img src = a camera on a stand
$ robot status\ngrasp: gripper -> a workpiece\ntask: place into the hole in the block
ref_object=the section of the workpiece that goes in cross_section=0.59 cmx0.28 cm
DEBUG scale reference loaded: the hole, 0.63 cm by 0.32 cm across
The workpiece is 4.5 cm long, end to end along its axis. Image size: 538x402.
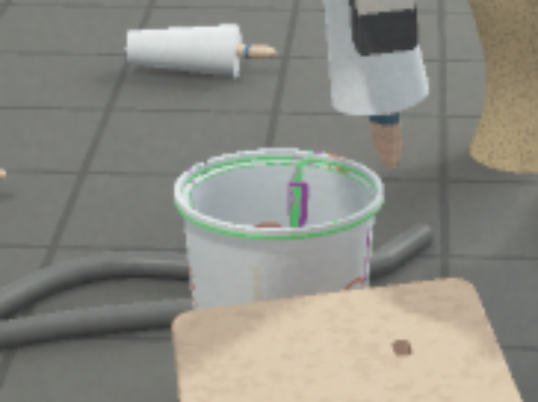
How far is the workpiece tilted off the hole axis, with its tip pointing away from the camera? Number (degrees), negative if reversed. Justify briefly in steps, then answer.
If it were straight, the workpiece would be seen about 68° from end-on
It's seen about 68° from end-on
Its tail end leans 68 - 68 = 0°
Answer: 0

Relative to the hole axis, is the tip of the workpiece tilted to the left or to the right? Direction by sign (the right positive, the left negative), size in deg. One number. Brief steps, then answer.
Tip at (391, 165)
10 mm back along its center line: (382, 108)
If it were straight, that would be at (388, 107)
The difference has a component of 5.7 px to the left
At about 6.14 px/mm, that's 5.7 / 6.14 = 0.9 mm
Its tail end leans asin(0.9 / 10) = 5° that way, so its tip points to the right
Answer: 5

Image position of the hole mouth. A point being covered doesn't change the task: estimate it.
(401, 348)

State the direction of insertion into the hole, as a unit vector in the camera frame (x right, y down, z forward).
[0.09, 0.80, 0.59]

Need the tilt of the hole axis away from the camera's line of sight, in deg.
62

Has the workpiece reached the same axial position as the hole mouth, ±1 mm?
No

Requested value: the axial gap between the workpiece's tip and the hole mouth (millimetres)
33.9

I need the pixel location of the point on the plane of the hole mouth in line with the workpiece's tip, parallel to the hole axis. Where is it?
(401, 348)
